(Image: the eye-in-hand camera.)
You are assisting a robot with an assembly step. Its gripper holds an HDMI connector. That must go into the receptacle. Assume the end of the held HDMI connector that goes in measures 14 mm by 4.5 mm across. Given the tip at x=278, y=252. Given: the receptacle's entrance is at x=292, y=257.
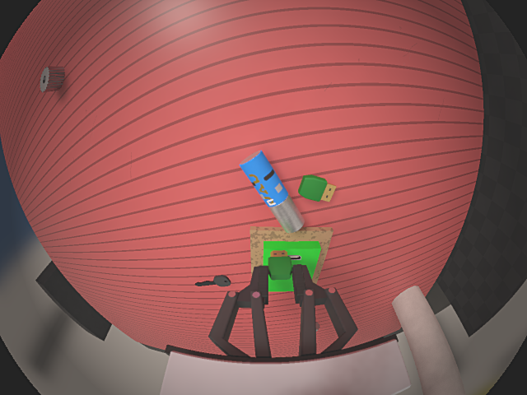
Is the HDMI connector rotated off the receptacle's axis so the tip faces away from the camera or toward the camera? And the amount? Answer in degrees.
0 degrees
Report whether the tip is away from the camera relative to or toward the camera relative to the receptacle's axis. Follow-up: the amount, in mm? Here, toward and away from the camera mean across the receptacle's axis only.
toward, 11.4 mm
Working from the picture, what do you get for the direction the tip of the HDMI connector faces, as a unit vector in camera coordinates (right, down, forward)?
[0.01, -0.45, 0.89]
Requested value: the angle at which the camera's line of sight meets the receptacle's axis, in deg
46 degrees
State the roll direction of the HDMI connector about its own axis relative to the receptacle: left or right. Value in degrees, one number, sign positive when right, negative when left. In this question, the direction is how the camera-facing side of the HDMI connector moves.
-3
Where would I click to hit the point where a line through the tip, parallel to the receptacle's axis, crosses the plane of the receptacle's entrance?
x=278, y=249
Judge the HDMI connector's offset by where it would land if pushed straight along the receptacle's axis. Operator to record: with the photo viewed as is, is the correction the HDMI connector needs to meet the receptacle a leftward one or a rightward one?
Rightward
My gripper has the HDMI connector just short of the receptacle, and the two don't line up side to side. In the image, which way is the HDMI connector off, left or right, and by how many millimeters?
Left, 11.2 mm
